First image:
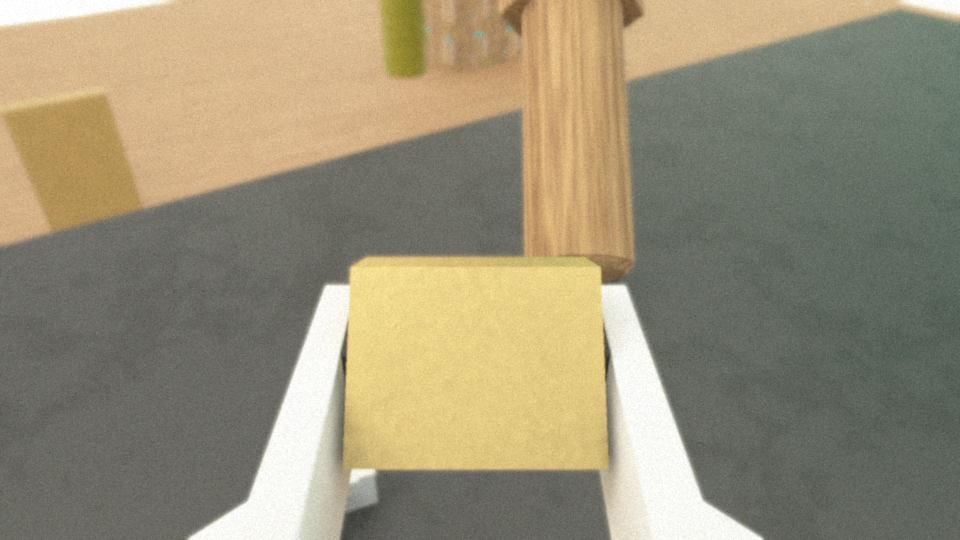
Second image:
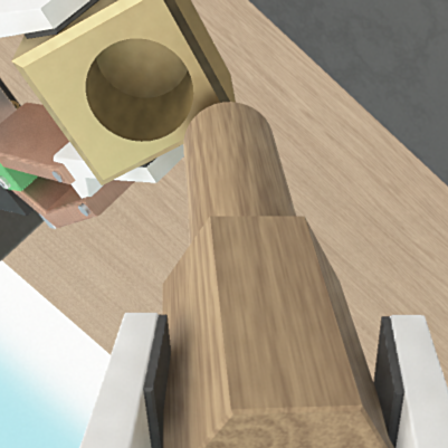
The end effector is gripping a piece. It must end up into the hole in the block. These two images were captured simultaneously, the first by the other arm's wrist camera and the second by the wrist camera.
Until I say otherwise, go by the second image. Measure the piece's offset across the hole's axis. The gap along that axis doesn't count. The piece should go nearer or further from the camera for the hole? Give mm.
Nearer, 12 mm.

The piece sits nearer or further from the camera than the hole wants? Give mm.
Further, 12 mm.

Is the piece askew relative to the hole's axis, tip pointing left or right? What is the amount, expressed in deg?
left, 1°
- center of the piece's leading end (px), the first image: (579, 275)
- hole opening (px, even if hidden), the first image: (481, 281)
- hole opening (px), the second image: (139, 92)
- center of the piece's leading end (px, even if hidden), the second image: (228, 141)
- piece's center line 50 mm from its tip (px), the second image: (246, 245)
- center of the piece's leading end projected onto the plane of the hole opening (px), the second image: (227, 135)
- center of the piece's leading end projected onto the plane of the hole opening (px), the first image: (579, 293)
